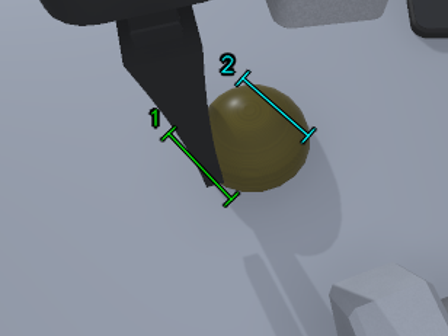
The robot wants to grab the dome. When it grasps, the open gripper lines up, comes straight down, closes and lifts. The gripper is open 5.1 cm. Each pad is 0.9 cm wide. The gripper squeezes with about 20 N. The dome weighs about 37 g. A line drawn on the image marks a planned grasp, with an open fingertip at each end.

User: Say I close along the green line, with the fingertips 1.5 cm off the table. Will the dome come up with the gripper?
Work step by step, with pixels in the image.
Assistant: Open fingertips: [168, 133] and [231, 199]
Way in: clear.
Between the pads: nothing. They close 0.3 cm to the side of it.
Answer: No
